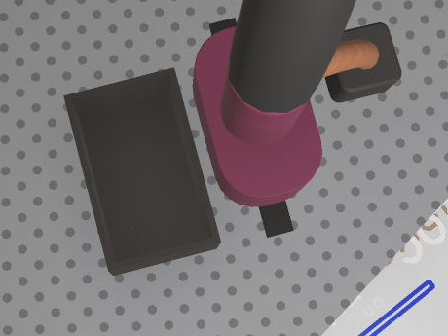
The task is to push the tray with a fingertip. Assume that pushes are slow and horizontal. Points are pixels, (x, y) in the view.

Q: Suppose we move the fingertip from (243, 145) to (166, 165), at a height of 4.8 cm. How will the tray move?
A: It slides along with almost no turn.
